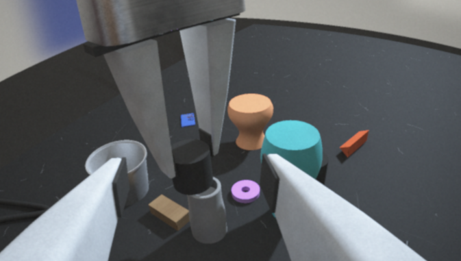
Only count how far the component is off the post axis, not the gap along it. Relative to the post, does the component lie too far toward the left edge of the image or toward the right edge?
It lies too far toward the left edge.
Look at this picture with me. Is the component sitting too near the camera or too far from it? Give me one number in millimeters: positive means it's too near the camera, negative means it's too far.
-4.8 mm
